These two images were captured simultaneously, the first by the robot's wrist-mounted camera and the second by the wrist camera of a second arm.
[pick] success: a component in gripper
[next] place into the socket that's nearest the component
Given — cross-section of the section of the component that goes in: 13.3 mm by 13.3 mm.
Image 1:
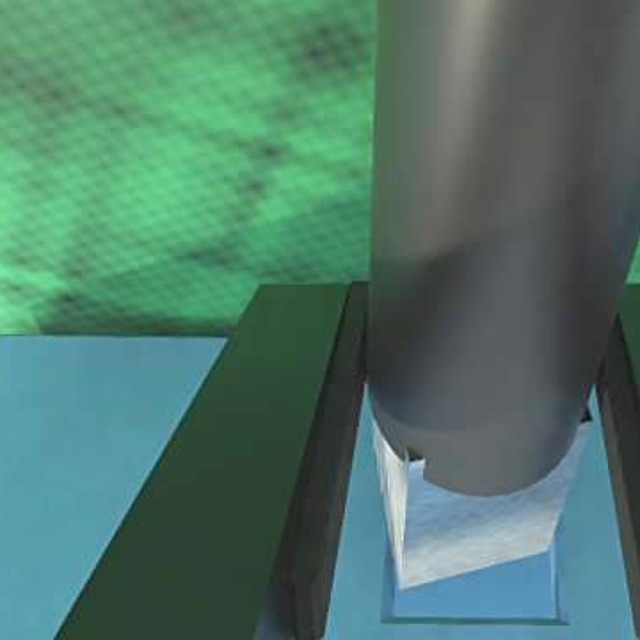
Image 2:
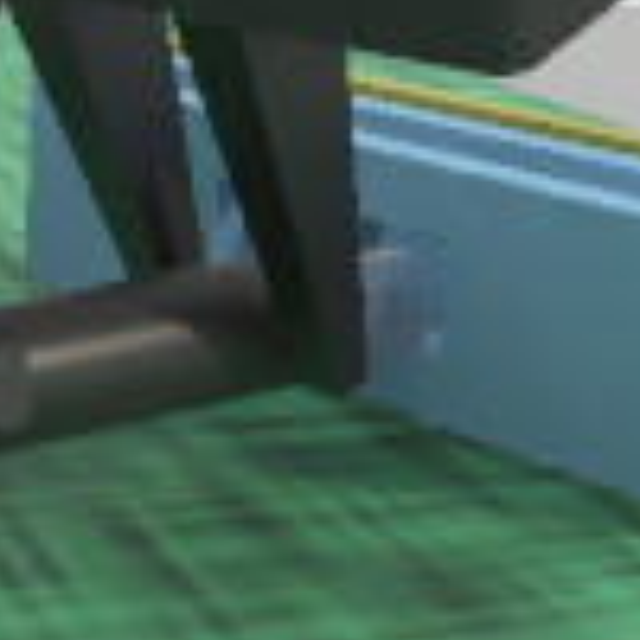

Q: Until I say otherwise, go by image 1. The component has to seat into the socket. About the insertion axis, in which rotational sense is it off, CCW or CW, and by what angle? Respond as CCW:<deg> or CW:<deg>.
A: CCW:14.8
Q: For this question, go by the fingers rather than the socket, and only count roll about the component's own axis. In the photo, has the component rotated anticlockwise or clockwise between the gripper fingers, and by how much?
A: It has rotated 14.8° anticlockwise between the fingers.
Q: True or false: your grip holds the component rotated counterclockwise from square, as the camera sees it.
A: True
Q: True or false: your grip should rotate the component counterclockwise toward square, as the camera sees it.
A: False
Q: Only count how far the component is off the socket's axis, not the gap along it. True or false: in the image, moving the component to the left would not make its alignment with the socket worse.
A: False
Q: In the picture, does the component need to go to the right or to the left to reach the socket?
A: It needs to go to the right.
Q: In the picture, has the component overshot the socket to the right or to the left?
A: It has overshot to the left.
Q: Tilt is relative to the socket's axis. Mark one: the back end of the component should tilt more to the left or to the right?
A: left
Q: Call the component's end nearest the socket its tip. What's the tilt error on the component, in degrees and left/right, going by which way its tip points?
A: 3.3° left
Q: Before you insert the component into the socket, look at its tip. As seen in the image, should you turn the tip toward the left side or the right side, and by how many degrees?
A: The right side, 3.3 degrees
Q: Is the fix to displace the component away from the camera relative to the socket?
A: No
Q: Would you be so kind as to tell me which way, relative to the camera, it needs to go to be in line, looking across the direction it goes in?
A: Toward the camera
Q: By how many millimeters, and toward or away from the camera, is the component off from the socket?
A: 0.6 mm away from the camera.
